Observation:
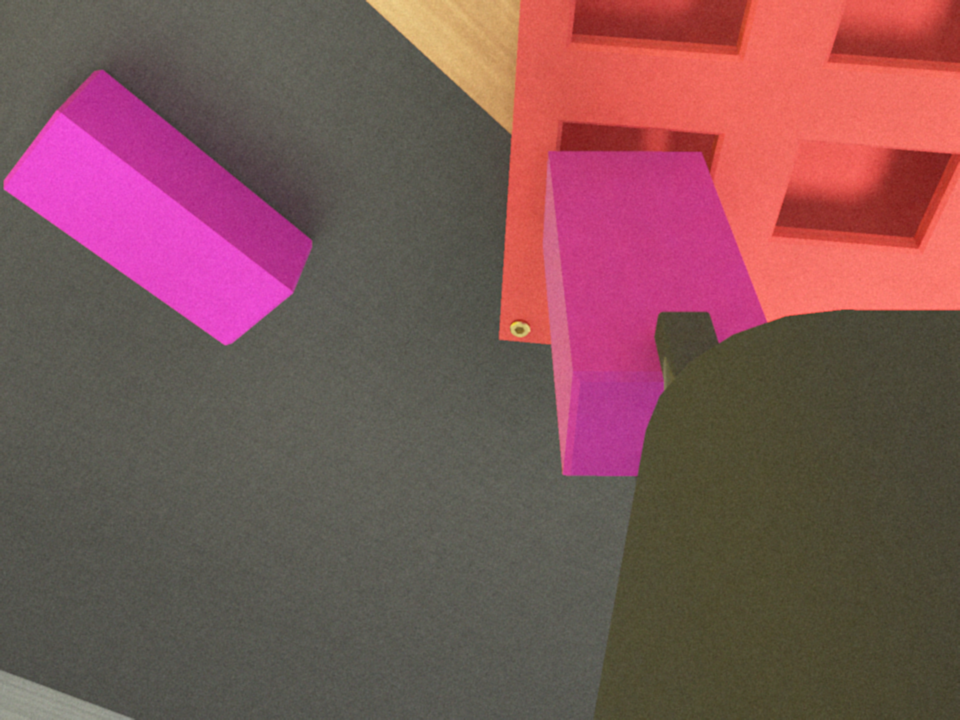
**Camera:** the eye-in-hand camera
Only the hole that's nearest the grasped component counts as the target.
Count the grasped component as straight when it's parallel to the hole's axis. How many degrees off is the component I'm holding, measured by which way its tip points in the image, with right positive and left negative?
-6°

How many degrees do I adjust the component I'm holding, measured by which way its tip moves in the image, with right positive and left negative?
6°

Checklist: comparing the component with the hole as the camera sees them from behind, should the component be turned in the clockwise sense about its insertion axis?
Yes

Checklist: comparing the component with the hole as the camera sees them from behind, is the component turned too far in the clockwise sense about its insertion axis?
No

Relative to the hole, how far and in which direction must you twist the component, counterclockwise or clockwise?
Twist it 2° clockwise.

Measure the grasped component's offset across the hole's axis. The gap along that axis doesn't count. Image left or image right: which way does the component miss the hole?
Image left

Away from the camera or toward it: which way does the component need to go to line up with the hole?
toward

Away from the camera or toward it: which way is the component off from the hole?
away

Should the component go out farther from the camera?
No
